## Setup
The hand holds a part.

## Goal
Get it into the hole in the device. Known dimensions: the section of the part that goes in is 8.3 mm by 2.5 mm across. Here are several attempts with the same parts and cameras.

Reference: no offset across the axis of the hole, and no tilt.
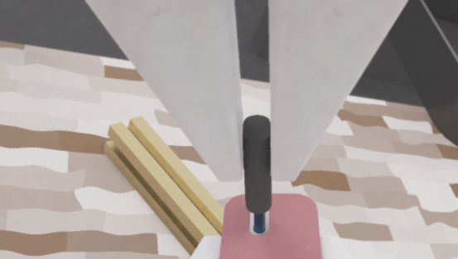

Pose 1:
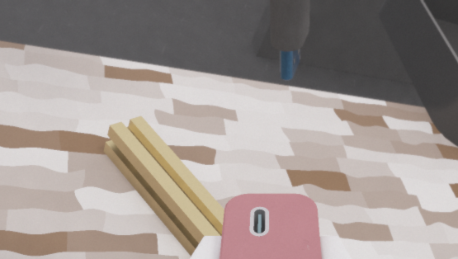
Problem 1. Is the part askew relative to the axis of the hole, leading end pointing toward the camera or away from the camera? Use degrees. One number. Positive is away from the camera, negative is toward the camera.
+3
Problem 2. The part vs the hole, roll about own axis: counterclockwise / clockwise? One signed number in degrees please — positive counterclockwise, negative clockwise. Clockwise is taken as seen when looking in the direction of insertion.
-15
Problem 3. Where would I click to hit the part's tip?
(290, 69)

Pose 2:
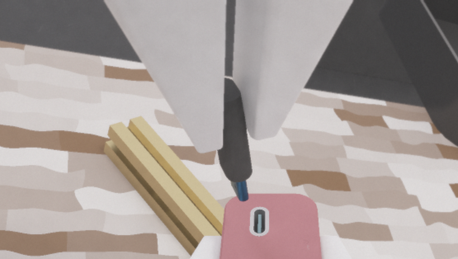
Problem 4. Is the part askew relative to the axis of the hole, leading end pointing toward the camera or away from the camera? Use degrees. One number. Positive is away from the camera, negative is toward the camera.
0
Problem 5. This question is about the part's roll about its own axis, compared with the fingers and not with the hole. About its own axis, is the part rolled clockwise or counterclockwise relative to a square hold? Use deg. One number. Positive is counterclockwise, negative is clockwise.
0
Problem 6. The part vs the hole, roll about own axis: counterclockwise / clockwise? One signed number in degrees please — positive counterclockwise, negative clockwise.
+21
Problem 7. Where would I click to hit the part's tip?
(239, 191)

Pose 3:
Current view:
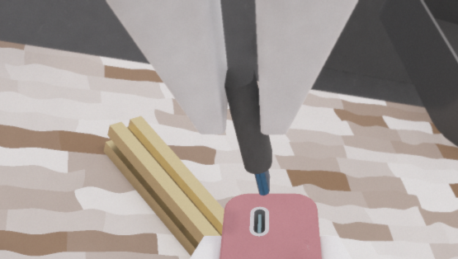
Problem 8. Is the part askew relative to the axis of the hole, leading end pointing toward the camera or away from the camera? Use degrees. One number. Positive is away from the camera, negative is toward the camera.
-3
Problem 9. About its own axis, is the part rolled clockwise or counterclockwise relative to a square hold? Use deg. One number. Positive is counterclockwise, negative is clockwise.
0
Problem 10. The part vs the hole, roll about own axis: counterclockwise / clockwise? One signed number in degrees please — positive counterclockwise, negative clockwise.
0
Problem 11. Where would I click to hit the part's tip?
(264, 185)

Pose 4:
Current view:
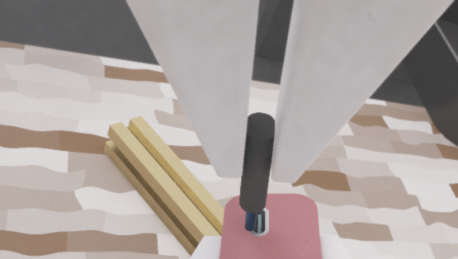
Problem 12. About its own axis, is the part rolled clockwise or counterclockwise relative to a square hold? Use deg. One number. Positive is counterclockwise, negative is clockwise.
0
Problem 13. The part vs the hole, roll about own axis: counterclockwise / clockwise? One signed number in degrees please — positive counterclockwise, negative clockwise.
0
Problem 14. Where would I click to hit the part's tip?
(250, 220)

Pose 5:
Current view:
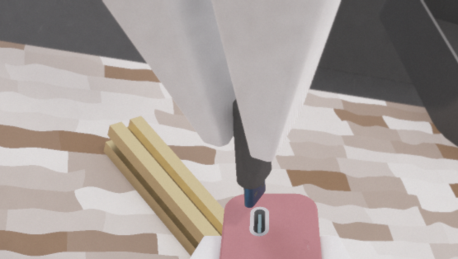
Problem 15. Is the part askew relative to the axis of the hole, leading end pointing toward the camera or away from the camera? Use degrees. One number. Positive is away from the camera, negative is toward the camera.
0
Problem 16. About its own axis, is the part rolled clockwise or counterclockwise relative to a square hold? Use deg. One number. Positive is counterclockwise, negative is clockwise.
0
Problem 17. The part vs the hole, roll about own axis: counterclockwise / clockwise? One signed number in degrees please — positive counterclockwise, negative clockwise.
-26
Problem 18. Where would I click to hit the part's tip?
(255, 198)

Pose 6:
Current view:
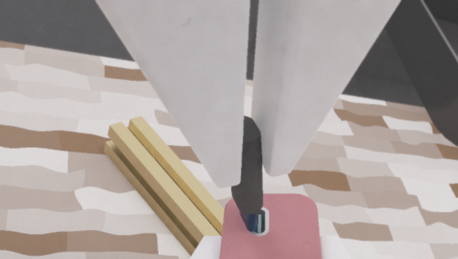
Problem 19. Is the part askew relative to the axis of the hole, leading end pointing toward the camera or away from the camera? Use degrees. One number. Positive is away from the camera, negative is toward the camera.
0
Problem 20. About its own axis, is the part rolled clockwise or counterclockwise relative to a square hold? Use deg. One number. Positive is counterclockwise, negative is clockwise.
+2
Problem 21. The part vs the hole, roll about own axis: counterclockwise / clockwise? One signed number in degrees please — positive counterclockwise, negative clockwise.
+21
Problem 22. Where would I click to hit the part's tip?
(248, 221)

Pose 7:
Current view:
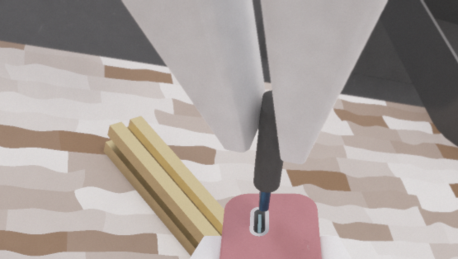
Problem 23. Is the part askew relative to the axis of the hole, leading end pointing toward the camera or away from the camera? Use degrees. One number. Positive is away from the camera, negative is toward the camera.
0
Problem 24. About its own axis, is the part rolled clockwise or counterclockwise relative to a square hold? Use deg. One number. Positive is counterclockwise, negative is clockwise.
+17
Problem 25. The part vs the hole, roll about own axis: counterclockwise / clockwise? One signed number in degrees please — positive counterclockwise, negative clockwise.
-1
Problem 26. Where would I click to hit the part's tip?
(263, 200)
